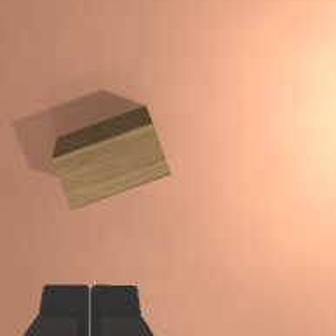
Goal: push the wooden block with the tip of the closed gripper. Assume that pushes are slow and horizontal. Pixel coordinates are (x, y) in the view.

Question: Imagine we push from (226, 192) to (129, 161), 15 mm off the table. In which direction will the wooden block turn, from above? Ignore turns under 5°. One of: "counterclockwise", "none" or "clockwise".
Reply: counterclockwise
